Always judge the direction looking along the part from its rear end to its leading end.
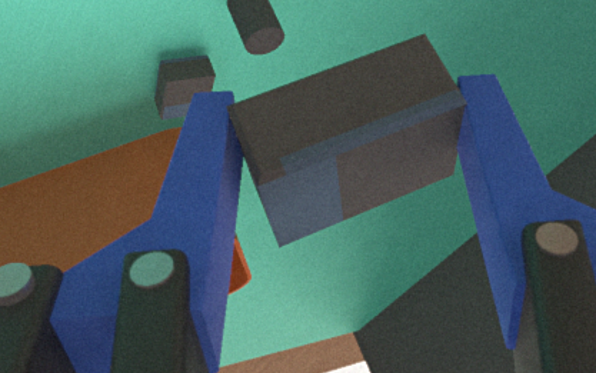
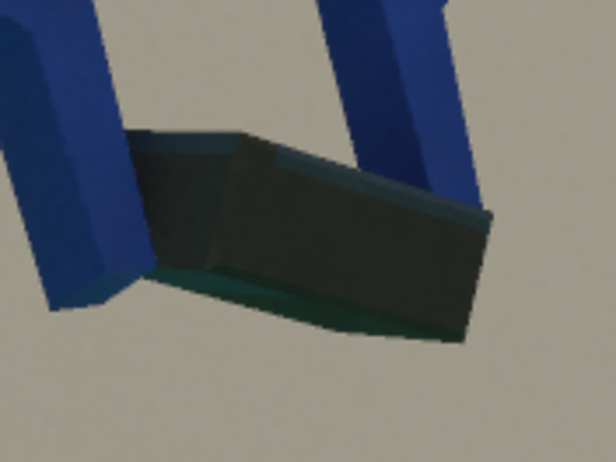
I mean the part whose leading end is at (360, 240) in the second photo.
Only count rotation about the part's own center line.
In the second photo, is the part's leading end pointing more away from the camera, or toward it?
Toward

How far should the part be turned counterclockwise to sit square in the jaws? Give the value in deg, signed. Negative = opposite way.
-20
